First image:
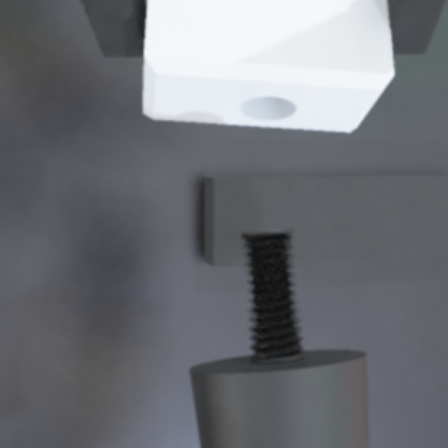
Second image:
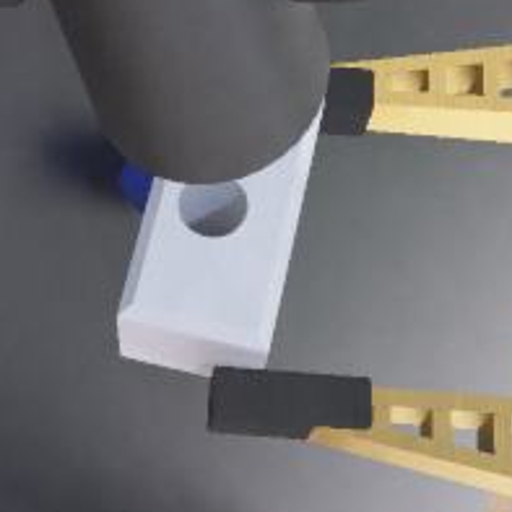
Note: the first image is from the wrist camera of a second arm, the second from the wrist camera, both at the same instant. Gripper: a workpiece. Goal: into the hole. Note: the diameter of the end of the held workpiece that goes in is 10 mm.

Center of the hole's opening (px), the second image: [212, 204]
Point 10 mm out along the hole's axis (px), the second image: [214, 179]
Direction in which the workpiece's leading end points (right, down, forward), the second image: [0.22, 0.32, 0.92]
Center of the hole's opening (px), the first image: [268, 109]
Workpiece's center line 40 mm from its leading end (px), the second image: [183, 10]
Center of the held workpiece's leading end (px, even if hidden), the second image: [234, 135]
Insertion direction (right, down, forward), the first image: [0.00, -0.92, 0.38]
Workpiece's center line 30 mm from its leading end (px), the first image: [281, 404]
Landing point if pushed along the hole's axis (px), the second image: [227, 203]
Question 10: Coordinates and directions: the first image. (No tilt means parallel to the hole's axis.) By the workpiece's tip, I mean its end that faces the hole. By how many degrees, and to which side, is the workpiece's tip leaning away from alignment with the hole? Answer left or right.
5 degrees, left
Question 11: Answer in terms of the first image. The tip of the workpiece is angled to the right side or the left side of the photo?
It is angled to the left side.
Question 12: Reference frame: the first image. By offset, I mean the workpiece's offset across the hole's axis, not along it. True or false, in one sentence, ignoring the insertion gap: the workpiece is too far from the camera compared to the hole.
False, it is not too far from the camera.
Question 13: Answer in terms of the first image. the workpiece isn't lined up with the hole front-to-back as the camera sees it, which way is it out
forward, toward the camera
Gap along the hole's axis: 25.5 mm
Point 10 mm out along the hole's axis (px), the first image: [268, 156]
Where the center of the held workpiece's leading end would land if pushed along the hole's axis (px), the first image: [266, 104]
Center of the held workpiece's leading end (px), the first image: [266, 231]
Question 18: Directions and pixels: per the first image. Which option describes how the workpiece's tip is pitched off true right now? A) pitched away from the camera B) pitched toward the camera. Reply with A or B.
B
